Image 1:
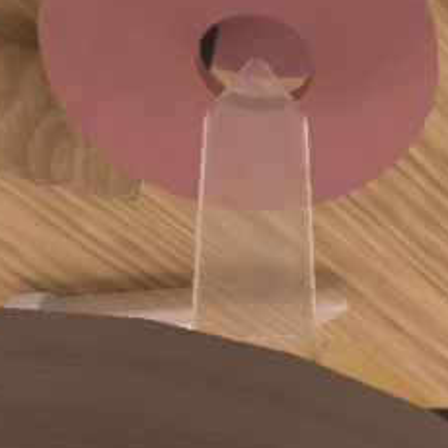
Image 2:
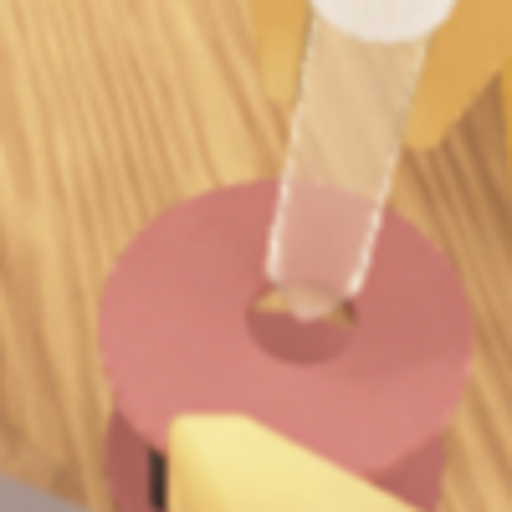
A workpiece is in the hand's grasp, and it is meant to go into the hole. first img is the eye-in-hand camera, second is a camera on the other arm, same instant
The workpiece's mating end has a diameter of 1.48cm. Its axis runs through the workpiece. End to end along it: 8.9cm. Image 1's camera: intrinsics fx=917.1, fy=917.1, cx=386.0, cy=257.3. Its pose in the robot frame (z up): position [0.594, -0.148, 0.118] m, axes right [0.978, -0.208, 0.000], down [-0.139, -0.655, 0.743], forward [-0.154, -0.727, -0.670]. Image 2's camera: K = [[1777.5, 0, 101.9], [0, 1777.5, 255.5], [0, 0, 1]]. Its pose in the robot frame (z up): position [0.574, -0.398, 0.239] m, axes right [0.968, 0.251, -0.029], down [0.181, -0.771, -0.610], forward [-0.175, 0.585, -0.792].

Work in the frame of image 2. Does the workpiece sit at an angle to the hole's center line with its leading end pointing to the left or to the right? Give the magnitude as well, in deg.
left, 4°
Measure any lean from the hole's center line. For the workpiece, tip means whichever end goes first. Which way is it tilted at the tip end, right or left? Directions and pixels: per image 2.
left
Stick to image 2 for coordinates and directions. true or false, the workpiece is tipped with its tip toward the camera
false
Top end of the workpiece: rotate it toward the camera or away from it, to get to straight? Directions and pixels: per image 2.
Away
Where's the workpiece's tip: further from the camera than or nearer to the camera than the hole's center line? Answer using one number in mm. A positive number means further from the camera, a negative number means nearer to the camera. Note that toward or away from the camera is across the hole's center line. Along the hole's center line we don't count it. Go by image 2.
1
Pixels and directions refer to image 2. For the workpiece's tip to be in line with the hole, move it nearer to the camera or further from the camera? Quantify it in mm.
nearer, 1 mm
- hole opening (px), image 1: (255, 65)
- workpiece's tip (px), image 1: (256, 68)
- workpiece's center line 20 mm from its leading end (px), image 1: (255, 161)
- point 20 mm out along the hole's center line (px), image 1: (242, 151)
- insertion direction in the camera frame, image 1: [0.00, -0.74, 0.67]
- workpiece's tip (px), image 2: (305, 310)
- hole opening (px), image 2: (301, 319)
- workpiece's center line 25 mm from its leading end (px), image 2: (325, 226)
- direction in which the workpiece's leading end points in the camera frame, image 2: [-0.02, 0.54, 0.84]
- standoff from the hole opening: 2 mm
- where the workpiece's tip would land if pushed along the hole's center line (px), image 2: (305, 317)
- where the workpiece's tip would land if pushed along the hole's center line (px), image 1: (257, 61)
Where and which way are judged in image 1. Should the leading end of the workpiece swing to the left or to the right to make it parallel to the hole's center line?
right
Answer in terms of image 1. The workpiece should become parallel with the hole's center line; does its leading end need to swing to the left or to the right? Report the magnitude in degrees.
right, 5°
